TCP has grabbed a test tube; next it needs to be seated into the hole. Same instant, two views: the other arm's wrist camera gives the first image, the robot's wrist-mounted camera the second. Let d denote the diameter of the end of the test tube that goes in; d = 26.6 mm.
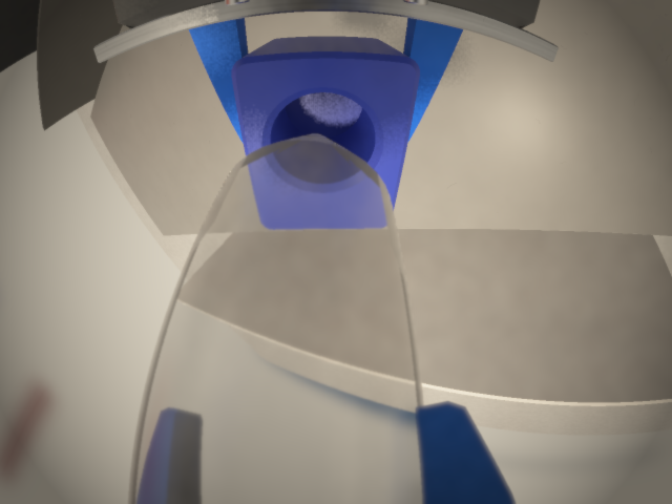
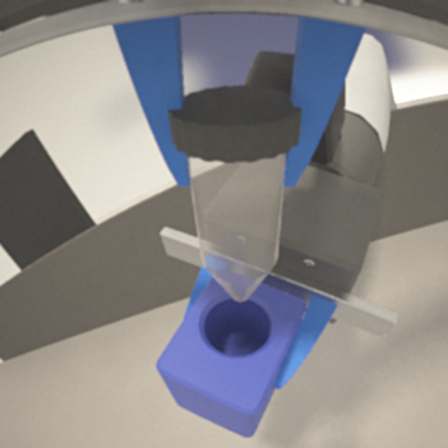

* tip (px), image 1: (315, 147)
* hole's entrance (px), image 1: (322, 145)
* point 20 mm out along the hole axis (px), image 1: (322, 189)
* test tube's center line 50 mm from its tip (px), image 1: (284, 401)
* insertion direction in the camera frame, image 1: [-0.03, -0.77, 0.63]
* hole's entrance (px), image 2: (237, 323)
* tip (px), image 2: (240, 295)
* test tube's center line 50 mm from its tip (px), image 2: (237, 190)
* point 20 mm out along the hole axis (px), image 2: (237, 295)
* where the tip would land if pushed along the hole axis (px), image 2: (240, 311)
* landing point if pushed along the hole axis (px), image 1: (316, 125)
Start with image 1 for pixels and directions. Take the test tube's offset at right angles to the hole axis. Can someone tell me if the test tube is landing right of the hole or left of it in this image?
It's landing left of it.
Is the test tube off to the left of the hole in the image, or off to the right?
It's off to the left.
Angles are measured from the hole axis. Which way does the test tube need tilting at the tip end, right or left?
Left
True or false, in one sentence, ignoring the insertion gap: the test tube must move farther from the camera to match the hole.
True, it must move farther from the camera.
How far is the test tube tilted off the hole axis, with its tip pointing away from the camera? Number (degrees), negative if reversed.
+1
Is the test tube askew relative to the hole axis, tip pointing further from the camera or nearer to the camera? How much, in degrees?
further, 1°
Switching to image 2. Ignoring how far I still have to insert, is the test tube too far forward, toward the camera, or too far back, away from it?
It's too far back.
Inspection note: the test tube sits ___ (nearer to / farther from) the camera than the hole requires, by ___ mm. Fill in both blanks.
Farther from, 6 mm
